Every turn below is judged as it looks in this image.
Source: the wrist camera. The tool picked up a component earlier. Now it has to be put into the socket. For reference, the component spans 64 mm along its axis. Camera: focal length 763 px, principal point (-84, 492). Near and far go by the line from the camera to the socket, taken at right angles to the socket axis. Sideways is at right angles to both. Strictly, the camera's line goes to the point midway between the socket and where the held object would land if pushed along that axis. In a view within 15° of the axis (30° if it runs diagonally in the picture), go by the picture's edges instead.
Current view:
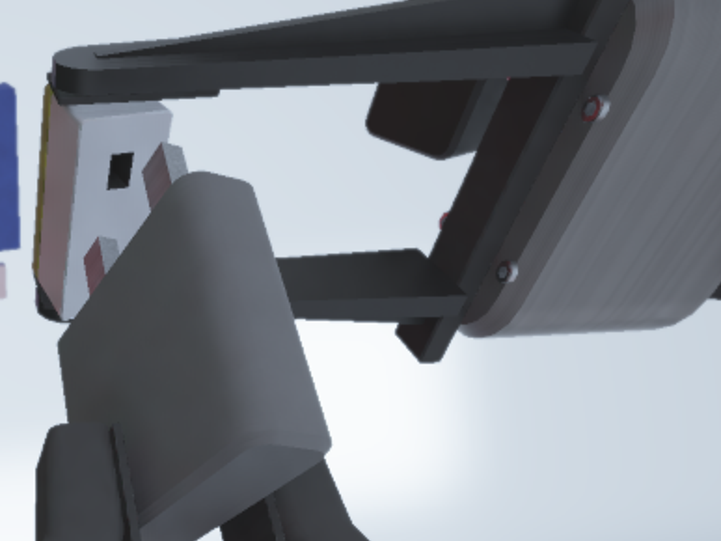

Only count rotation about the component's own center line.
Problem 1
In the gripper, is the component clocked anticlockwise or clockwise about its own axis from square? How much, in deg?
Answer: 16° clockwise

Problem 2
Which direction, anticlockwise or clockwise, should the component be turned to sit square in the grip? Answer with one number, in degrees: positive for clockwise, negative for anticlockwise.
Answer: -16

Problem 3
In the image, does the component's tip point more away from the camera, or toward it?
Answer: away
